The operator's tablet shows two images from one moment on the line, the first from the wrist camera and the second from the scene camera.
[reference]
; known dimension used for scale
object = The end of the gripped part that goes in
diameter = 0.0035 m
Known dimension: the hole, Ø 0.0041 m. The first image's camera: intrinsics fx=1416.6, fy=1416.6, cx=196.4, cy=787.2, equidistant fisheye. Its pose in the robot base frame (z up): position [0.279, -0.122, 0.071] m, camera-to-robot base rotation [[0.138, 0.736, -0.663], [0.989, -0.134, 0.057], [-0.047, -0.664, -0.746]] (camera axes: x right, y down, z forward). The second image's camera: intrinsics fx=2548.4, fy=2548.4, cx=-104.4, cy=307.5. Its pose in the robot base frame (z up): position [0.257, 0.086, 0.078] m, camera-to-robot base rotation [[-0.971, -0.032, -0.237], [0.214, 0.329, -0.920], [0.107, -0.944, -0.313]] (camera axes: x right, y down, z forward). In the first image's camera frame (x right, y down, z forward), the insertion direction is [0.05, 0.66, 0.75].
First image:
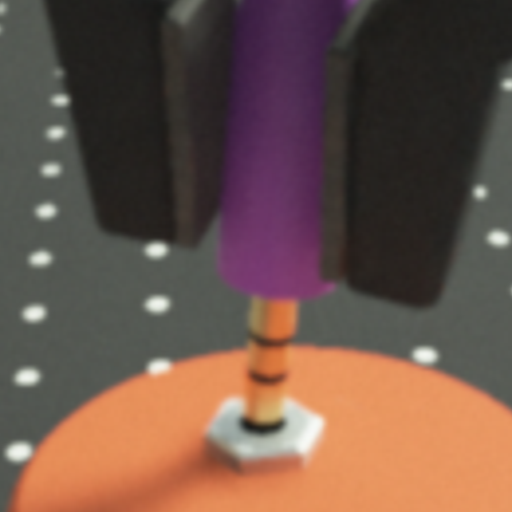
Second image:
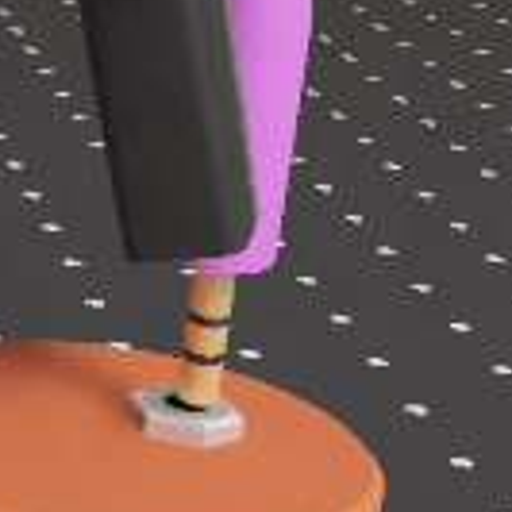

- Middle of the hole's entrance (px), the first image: [262, 423]
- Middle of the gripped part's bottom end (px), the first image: [262, 415]
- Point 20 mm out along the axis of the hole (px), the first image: [257, 205]
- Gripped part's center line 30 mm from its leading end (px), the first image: [297, 81]
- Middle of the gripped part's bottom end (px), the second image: [196, 401]
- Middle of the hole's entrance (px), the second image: [186, 403]
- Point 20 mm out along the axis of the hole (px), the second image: [221, 178]
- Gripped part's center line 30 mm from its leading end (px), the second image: [244, 68]
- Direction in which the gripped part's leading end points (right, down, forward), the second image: [-0.08, 0.91, 0.41]
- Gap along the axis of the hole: 0.3 mm
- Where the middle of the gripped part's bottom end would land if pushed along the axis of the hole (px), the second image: [196, 404]
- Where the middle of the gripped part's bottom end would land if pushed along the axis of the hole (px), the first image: [262, 417]
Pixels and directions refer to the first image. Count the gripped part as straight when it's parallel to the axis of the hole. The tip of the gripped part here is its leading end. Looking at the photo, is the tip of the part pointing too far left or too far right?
It's pointing too far left.
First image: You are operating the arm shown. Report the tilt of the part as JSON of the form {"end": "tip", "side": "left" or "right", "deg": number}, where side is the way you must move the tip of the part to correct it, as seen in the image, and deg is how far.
{"end": "tip", "side": "right", "deg": 5.9}
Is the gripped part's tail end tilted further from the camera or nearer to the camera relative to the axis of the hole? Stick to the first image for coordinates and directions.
Nearer
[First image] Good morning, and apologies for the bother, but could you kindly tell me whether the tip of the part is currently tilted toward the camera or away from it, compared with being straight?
Away
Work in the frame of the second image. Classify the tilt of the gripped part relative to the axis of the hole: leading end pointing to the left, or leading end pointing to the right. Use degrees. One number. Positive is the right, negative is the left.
0.6
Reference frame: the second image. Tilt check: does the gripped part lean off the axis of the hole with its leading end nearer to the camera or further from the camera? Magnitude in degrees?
Further, 6.2°
